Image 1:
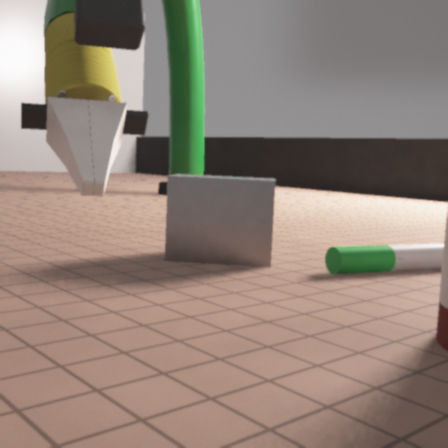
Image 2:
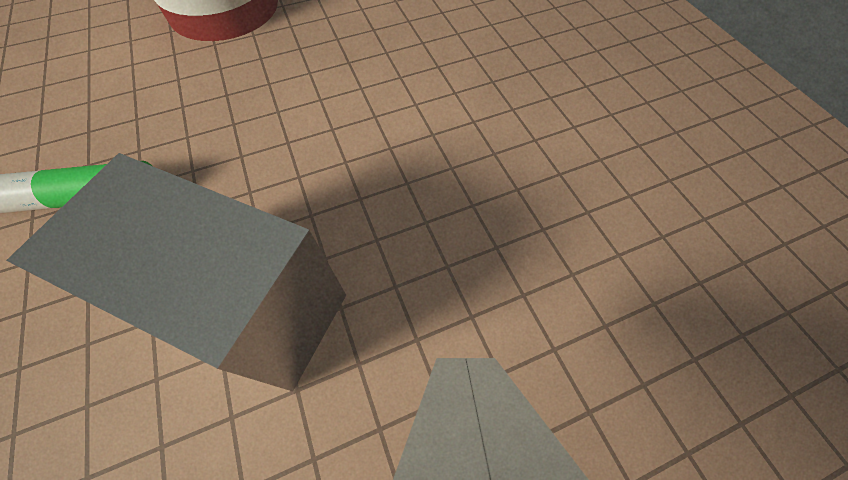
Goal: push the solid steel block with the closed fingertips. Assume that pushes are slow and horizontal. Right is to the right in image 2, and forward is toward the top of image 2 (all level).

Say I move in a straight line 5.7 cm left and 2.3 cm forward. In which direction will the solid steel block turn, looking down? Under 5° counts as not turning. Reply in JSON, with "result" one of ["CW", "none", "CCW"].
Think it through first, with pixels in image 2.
The push goes from (464, 376) to (254, 287).
In image 2, it goes mostly left.
The center of mass is at (212, 281). Projected to the push's height, it's at (187, 263).
The push's line passes through the center of mass.
Pushing left, through the center of mass, slides it with almost no turn.
Answer: {"result": "none"}
